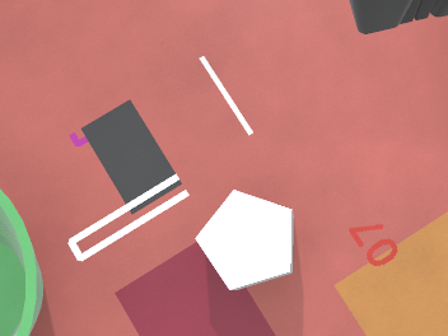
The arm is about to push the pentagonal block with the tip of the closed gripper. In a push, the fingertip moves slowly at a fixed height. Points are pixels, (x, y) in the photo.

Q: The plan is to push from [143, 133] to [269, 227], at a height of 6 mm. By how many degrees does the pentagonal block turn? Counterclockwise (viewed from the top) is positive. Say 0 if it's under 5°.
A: -48
